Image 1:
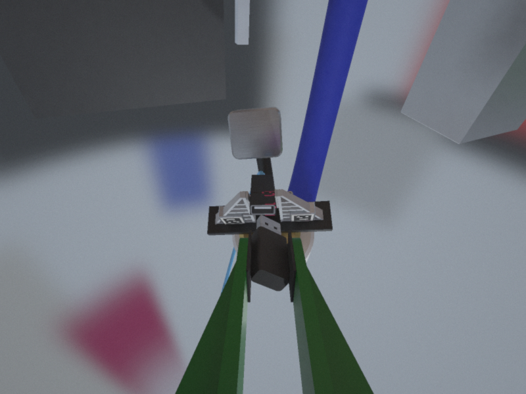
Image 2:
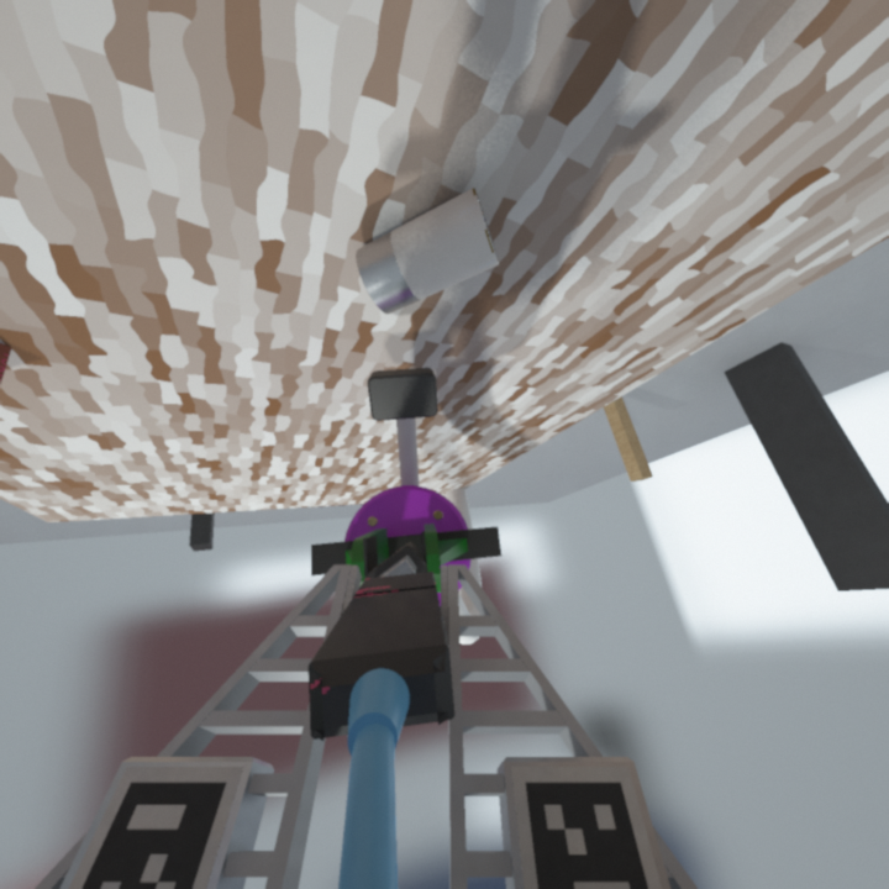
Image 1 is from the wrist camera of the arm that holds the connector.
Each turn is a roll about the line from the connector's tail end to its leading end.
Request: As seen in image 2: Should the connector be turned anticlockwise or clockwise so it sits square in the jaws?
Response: clockwise
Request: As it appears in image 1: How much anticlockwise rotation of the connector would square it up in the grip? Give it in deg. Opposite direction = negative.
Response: 31
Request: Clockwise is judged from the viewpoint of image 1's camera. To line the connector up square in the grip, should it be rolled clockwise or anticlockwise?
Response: anticlockwise
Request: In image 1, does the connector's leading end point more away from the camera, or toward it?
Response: away
